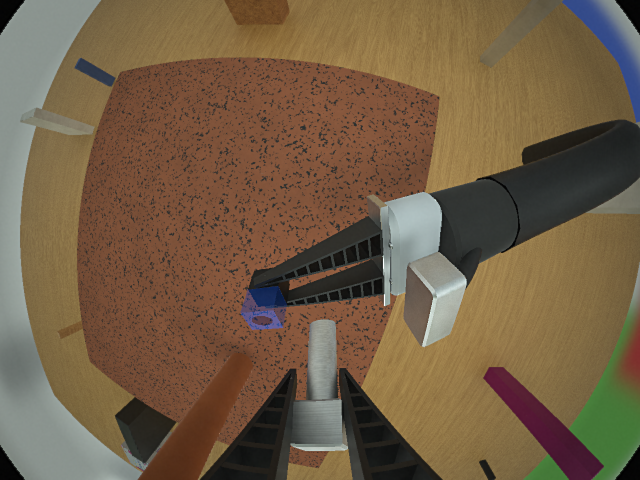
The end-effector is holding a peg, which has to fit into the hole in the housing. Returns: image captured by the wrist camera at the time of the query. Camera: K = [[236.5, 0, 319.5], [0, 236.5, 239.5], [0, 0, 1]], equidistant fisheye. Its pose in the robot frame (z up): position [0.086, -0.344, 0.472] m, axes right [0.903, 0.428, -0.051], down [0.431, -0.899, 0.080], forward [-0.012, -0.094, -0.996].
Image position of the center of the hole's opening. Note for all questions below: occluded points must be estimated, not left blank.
(262, 320)
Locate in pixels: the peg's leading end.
(322, 324)
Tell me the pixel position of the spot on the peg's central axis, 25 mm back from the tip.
(322, 371)
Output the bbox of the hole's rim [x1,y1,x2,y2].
[251, 315, 272, 325]
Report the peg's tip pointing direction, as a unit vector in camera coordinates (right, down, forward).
[0.01, -0.56, 0.83]
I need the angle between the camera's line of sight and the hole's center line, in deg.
55.1 degrees
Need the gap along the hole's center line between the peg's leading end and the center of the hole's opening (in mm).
23.3 mm
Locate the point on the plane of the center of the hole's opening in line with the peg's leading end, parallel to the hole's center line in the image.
(322, 290)
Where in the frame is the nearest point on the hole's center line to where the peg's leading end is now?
(255, 350)
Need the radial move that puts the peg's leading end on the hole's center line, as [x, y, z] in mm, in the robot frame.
[-25.1, -41.0, -13.3]
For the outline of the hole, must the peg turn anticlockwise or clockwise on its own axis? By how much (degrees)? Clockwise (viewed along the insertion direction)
Clockwise, 0.7 degrees
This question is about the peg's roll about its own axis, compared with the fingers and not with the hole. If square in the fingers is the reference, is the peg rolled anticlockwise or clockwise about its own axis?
Anticlockwise
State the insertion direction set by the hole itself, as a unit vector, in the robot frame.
[-0.24, 0.43, -0.87]
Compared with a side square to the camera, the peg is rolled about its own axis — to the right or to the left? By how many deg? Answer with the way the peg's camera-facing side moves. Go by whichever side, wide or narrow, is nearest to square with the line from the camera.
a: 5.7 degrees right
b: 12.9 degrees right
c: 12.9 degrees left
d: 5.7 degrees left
c
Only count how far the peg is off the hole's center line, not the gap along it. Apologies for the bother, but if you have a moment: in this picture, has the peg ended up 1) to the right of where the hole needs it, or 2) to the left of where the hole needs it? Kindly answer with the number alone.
1
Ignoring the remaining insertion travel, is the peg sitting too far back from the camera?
No.
